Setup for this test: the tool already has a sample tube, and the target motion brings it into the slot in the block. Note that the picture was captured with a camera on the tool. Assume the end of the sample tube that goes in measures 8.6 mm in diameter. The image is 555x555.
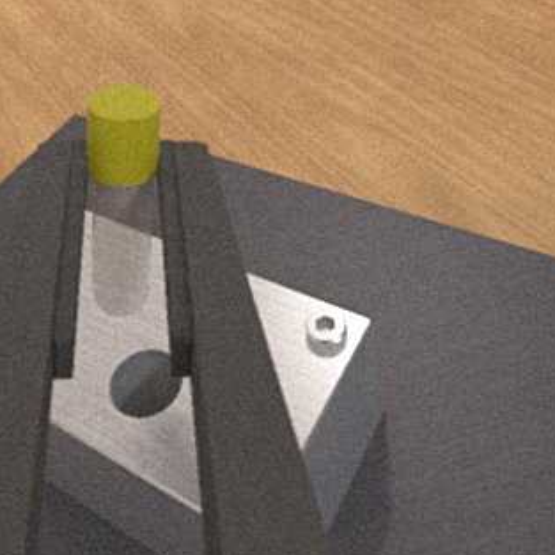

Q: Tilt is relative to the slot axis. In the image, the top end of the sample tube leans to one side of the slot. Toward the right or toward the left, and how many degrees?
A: Toward the right, 15°

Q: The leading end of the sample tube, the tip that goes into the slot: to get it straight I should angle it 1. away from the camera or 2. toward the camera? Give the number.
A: 1

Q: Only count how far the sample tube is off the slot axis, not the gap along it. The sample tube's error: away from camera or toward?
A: Away from the camera.

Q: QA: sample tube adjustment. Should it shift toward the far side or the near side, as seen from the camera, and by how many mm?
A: Near side, 2.1 mm
